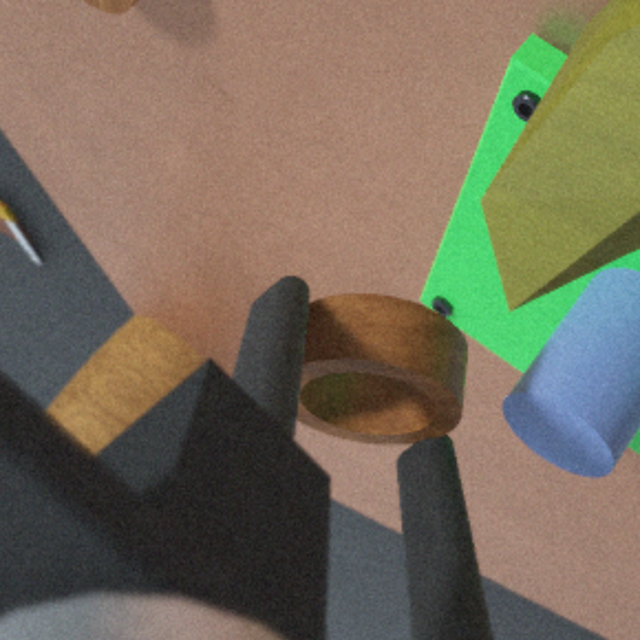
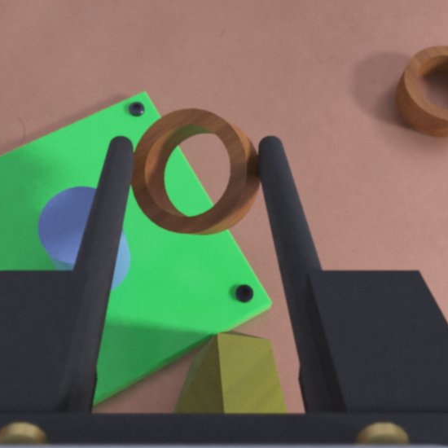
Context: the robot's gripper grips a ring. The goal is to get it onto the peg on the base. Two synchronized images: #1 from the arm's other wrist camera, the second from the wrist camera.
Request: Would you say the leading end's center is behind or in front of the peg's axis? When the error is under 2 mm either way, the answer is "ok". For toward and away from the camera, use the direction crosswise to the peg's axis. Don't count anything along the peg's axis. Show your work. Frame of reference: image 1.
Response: Image 1: leading end at [377, 342], peg at [556, 436]
Image 2: leading end at [204, 175], peg at [79, 223]
Let g be the gap along the axis, d the offset away from image 1's camera, and s the offset to the right in image 1
s ≈ -31.0 mm
In image 1 it looks 3.3 mm out along the axis: 0.9 g + 0.43 d + 0.05 s = 3.3
In image 2 it looks -1.1 mm out along the axis: 0.39 g + 0.92 d - 0.01 s = -1.1
Solving: g = 7.7 mm, d = -4.8 mm
Answer: in front

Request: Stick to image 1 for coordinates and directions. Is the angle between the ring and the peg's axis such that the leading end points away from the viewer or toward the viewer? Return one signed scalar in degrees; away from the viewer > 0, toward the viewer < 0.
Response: +6

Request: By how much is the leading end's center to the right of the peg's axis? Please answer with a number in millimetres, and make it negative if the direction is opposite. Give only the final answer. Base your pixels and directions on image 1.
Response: -31.0

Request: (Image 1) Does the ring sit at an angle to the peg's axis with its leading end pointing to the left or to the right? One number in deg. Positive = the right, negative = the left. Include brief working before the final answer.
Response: Leading end at [377, 342]
10 mm back along its center line: [368, 399]
If it were straight, that would be at [338, 389]
The difference has a component of 30.7 px to the right
At about 6.65 px/mm, that's 30.7 / 6.65 = 4.6 mm
Its back end leans asin(4.6 / 10) = 27° that way, so its leading end points to the left
Answer: -27

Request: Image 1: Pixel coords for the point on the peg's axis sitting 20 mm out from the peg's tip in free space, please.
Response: [488, 535]

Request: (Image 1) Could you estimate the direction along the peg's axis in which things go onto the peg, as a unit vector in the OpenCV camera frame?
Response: [0.59, -0.72, 0.36]

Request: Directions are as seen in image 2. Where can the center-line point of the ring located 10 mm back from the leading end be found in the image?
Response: [188, 170]

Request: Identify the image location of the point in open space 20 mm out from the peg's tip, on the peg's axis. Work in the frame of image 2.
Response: [65, 189]

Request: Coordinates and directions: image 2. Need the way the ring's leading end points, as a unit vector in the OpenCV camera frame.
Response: [0.37, 0.15, 0.92]

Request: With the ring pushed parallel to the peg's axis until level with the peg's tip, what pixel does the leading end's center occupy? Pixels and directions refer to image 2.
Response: [203, 188]

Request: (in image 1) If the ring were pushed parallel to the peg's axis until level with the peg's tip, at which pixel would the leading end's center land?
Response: [404, 308]
